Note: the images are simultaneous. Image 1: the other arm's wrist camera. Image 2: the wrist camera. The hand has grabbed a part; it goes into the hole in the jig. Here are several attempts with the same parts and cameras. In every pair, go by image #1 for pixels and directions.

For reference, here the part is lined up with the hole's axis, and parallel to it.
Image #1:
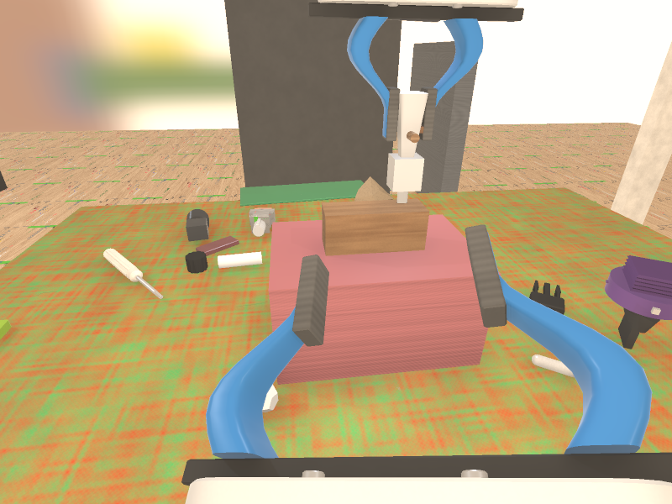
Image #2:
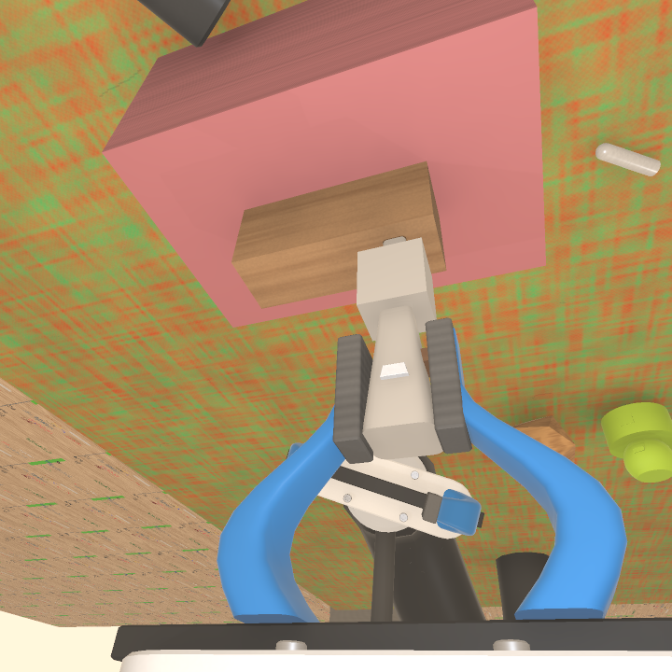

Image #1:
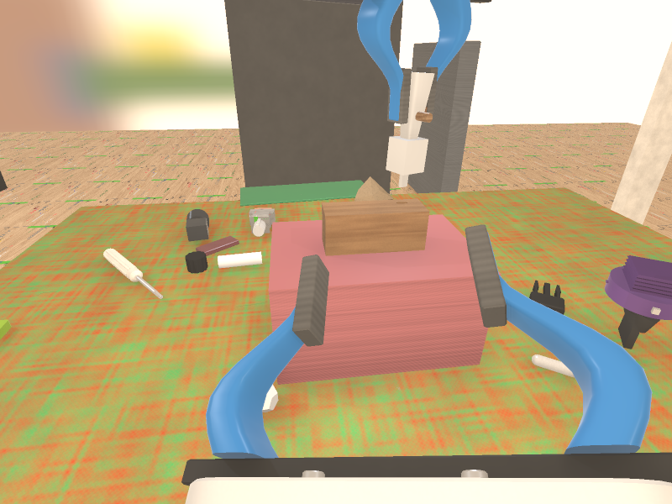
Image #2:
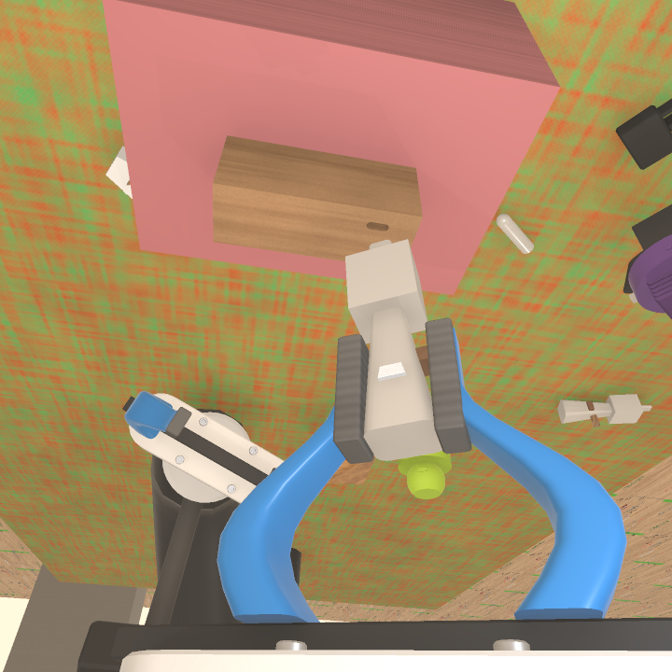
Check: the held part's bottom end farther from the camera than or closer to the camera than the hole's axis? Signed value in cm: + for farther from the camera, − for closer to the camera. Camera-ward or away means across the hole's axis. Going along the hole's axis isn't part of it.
0.16

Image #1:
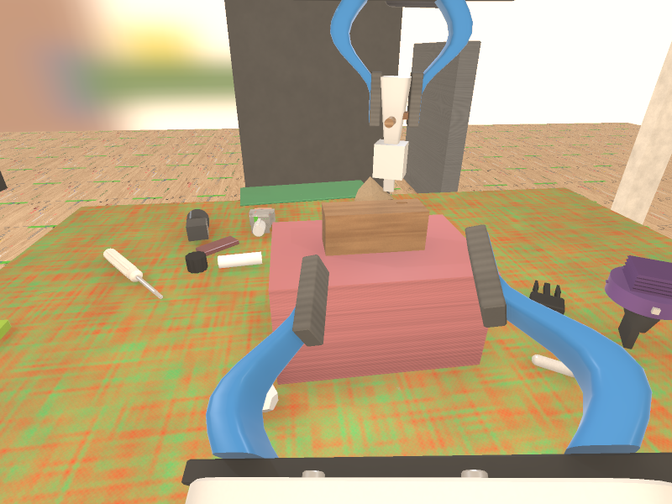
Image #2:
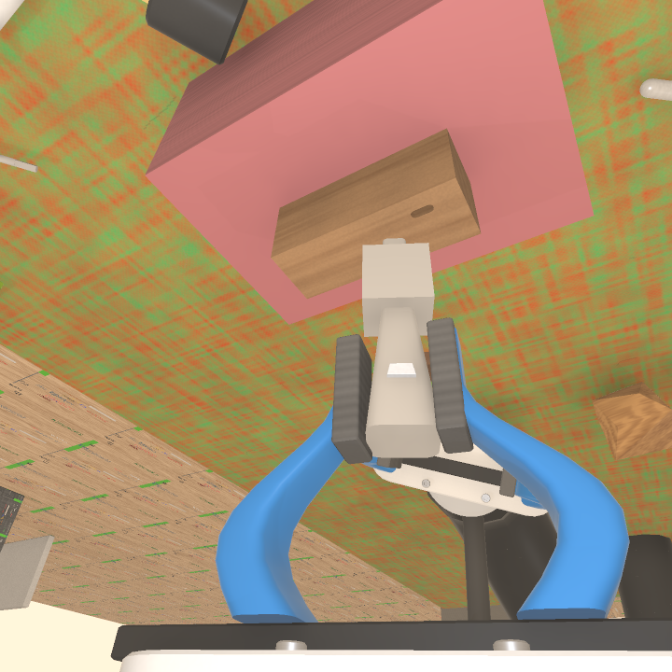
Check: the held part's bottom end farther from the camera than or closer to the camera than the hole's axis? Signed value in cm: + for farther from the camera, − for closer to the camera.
-0.29
